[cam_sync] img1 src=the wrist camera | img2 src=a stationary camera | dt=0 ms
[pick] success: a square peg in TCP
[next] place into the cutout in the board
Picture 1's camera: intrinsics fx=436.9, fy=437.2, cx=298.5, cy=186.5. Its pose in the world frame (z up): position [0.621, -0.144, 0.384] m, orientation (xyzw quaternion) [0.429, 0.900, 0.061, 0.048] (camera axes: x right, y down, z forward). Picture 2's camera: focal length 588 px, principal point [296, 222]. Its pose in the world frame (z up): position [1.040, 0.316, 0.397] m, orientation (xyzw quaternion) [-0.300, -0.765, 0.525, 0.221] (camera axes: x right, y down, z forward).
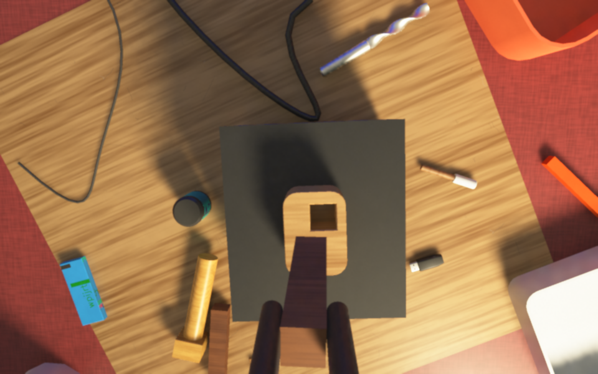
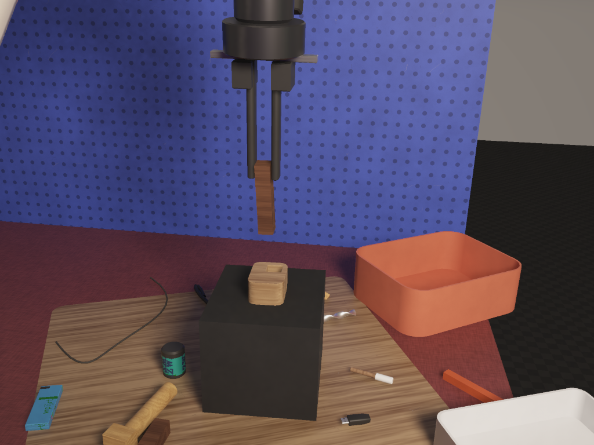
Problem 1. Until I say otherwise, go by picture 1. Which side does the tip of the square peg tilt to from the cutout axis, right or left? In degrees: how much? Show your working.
Tip at [311, 250]
50 mm back along its center line: [306, 306]
If it were straight, that would be at [310, 289]
The difference has a component of 3.6 px left
At about 2.62 px/mm, that's 3.6 / 2.62 = 1.4 mm
Its back end leans asin(1.4 / 50) = 2° that way, so its tip points right
=> Right, 2 degrees
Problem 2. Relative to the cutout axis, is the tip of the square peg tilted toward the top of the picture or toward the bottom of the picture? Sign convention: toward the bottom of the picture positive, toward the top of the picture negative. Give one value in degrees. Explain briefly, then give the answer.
Tip at [311, 250]
50 mm back along its center line: [306, 306]
If it were straight, that would be at [310, 289]
The difference has a component of 17.4 px toward the bottom of the picture
At about 2.49 px/mm, that's 17.4 / 2.49 = 7.0 mm
Its back end leans asin(7.0 / 50) = 8° that way, so its tip points toward the top of the picture
=> -8
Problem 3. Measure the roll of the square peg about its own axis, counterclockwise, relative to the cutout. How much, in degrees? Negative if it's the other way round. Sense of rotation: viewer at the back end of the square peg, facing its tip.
-3
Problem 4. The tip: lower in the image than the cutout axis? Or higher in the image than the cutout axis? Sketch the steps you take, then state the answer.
Tip at [311, 250], cutout at [323, 217]
Gap along the axis ≈ 44.8 mm
Pushed straight in, it lands at [311, 228]
Its miss has a component of 11.4 px toward the bottom of the picture
Scale that way ≈ 1.65 px/mm
Offset = 11.4 / 1.65 = 6.9 mm
=> Lower
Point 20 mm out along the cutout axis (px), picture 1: [323, 225]
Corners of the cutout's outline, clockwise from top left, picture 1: [309, 204], [336, 203], [336, 229], [310, 230]
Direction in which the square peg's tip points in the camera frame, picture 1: [0.06, -0.29, 0.96]
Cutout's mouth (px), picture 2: [274, 268]
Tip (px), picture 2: [266, 231]
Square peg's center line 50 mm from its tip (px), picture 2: [264, 186]
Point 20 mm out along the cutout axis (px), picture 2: [274, 251]
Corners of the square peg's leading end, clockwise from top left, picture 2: [261, 227], [275, 227], [272, 235], [258, 234]
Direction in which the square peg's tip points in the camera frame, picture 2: [0.02, 0.88, 0.48]
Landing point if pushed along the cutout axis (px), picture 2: [266, 270]
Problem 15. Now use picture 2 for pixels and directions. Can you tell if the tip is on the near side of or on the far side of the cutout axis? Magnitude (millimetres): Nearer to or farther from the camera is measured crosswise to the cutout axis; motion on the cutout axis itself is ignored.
Near side, 5.7 mm
